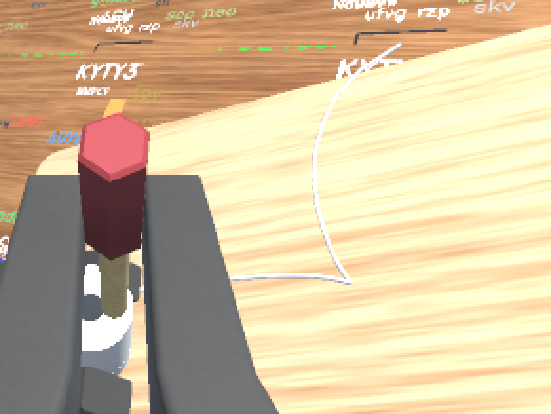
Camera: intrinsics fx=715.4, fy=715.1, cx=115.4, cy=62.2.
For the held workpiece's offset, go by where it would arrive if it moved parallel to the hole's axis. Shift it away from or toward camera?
Away
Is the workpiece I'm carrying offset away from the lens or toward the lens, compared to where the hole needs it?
It's offset toward the lens.
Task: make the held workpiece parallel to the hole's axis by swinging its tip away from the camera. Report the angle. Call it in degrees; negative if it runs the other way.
0
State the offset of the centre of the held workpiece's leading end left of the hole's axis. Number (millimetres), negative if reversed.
-4
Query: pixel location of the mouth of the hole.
(90, 306)
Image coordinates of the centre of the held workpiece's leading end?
(114, 305)
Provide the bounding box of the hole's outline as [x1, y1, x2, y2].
[76, 293, 104, 320]
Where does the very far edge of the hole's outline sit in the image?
(89, 293)
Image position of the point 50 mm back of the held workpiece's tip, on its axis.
(114, 150)
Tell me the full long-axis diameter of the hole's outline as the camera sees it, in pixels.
28 px
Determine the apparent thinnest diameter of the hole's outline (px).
27 px
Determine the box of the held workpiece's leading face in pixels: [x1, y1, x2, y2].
[100, 291, 127, 318]
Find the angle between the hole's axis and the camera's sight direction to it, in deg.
17°
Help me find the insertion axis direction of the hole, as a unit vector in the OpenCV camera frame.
[0.00, 0.59, 0.81]
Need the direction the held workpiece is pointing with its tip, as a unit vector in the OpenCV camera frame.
[0.00, 0.59, 0.81]
